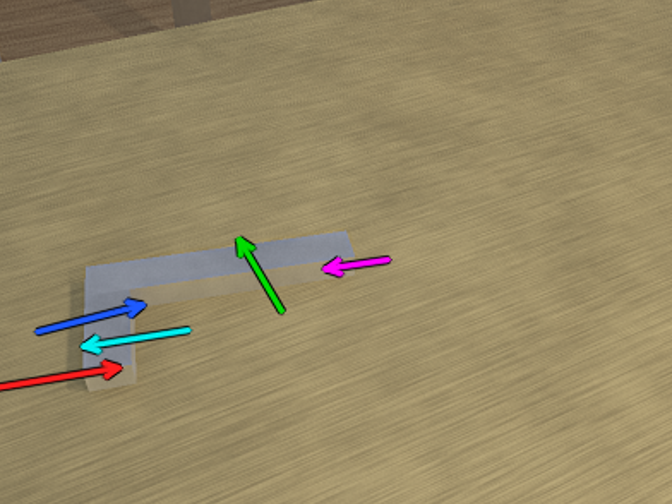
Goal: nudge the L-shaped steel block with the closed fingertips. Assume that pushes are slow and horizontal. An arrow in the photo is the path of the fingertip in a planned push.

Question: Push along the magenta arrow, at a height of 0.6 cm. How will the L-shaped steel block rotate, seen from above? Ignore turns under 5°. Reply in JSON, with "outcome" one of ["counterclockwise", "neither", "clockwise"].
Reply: {"outcome": "neither"}
